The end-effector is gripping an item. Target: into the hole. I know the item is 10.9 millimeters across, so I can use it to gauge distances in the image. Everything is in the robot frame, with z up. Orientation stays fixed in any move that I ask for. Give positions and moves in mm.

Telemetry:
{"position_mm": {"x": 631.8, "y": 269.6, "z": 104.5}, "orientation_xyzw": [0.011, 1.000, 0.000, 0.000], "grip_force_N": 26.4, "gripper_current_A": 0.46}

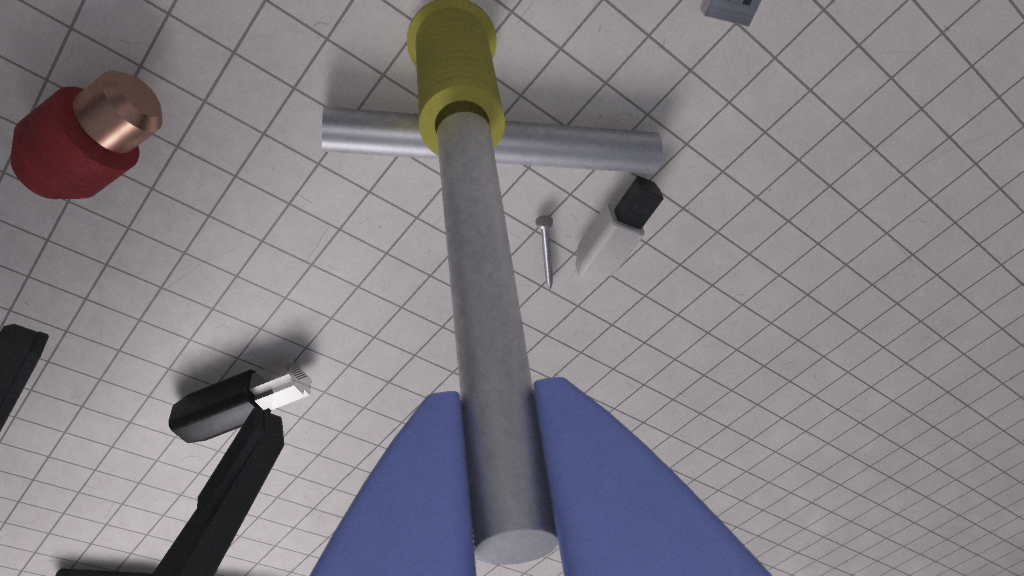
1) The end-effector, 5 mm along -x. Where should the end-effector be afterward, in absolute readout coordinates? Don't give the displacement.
{"x": 626.8, "y": 269.6, "z": 104.5}
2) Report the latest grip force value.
26.4 N
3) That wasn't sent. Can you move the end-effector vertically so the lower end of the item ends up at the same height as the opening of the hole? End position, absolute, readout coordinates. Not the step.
{"x": 631.8, "y": 269.6, "z": 102.6}
